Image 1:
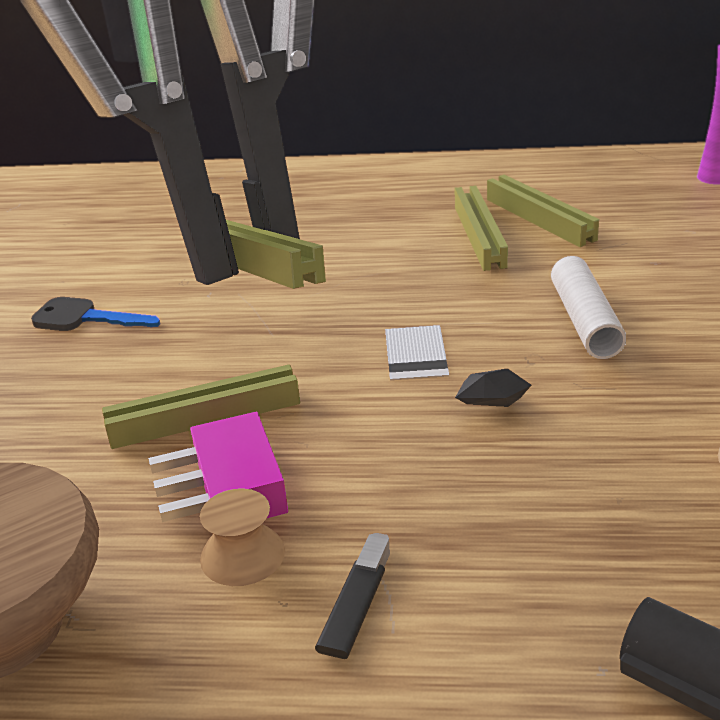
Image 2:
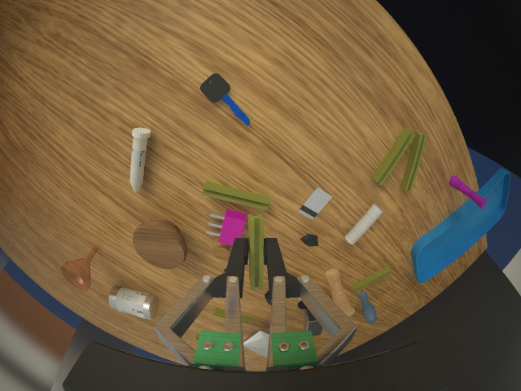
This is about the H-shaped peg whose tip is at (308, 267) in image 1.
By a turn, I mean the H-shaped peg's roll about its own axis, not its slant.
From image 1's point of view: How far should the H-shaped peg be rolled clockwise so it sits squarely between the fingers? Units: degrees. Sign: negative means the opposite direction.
-8

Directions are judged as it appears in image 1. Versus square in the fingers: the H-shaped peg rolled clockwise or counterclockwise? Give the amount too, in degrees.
8 deg clockwise

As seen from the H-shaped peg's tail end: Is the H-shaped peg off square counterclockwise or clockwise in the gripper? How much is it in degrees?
8 deg counterclockwise

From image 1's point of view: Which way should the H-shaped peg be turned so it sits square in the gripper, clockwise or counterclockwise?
Counterclockwise
